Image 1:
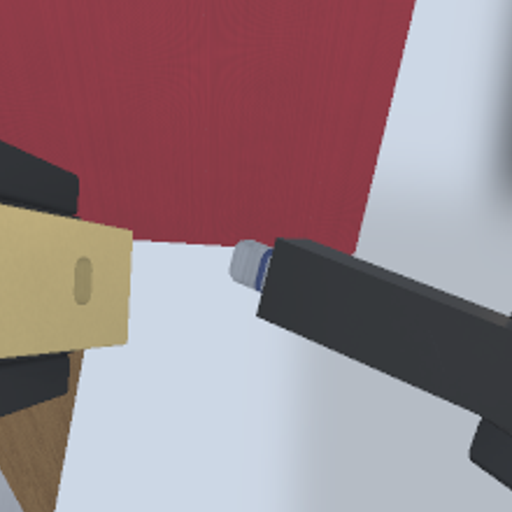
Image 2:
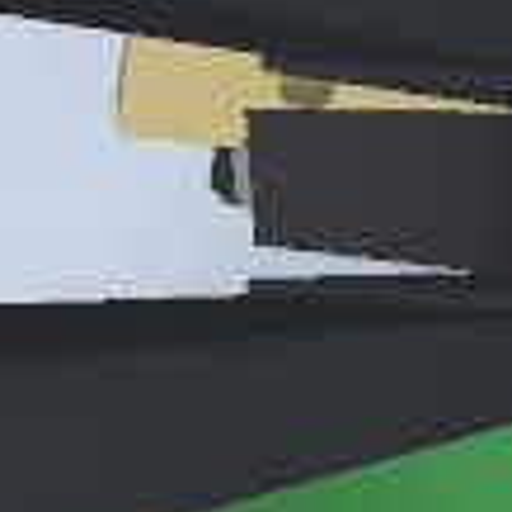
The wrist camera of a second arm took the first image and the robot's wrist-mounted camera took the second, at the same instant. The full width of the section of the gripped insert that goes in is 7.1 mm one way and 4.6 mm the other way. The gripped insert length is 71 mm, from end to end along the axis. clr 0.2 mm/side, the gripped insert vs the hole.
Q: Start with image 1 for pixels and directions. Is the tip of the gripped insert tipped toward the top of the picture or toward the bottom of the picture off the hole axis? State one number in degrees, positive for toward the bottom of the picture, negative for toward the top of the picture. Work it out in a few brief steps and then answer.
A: Tip at (239, 259)
30 mm back along its center line: (401, 325)
If it were straight, that would be at (428, 268)
The difference has a component of 57.7 px toward the bottom of the picture
At about 6.67 px/mm, that's 57.7 / 6.67 = 8.7 mm
Its back end leans asin(8.7 / 30) = 17° that way, so its tip points toward the top of the picture
=> -17
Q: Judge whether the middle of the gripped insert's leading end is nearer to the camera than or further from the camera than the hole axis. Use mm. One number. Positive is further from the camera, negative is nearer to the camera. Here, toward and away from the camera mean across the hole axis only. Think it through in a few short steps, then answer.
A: Image 1: tip at (239, 259), hole at (83, 281)
Image 2: tip at (258, 172), hole at (309, 75)
Let g be the gap along the axis, d the offset away from image 1's camera, and s the offset downward in image 1
s ≈ -4.7 mm
In image 1 it looks 22.1 mm out along the axis: 0.87 g + 0.5 d + 0.01 s = 22.1
In image 2 it looks -6.7 mm across the axis (right is positive): -0.91 d + 0.41 s = -6.7
Solving: g = 22.4 mm, d = 5.2 mm
=> 5.2
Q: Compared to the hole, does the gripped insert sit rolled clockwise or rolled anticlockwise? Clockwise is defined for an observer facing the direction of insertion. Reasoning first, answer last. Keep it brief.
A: Across its tip, its midline runs from (235, 277) to (244, 240)
Matched to the hole, that would run from (233, 277) to (246, 240)
So it's rolled about 8° anticlockwise
=> anticlockwise
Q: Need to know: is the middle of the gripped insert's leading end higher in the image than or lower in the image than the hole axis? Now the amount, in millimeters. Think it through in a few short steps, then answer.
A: Tip at (239, 259), hole at (83, 281)
Gap along the axis ≈ 22.6 mm
Pushed straight in, it lands at (102, 252)
Its miss has a component of 29.7 px toward the top of the picture
Scale that way ≈ 6.37 px/mm
Offset = 29.7 / 6.37 = 4.7 mm
=> higher, 4.7 mm
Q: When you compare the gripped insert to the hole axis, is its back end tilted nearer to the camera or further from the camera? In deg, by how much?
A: nearer, 18 degrees
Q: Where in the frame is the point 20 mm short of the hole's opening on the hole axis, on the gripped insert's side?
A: (210, 287)
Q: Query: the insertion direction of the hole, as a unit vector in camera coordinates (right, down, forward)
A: [-1.00, -0.05, 0.07]
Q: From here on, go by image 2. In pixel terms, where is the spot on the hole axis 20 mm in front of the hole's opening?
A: (329, 126)
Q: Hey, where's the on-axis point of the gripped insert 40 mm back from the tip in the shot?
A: (486, 187)
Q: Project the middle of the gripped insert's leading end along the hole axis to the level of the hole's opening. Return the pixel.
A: (242, 109)
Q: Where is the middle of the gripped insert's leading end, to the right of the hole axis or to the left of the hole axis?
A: left
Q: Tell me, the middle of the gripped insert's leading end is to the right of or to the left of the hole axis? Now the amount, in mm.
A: left, 6.6 mm
